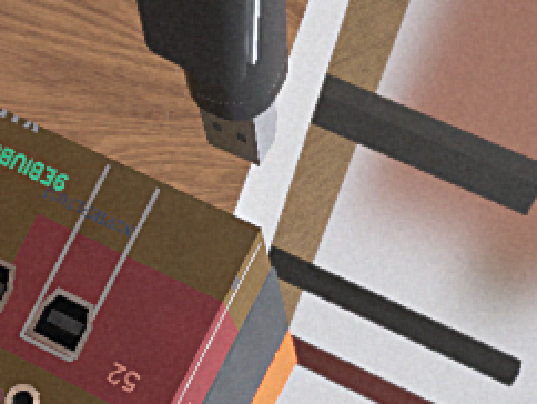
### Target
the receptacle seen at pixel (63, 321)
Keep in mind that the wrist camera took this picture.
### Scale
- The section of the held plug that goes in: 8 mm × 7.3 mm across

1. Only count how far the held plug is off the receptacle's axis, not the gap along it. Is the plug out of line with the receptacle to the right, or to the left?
right
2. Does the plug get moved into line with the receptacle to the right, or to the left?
left
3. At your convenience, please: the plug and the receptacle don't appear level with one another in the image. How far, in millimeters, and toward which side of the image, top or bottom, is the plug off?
Toward the top, 19.4 mm
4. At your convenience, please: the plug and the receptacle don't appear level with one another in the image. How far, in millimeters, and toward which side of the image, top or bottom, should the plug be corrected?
Toward the bottom, 19.4 mm
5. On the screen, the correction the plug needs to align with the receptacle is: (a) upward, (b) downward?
(b) downward
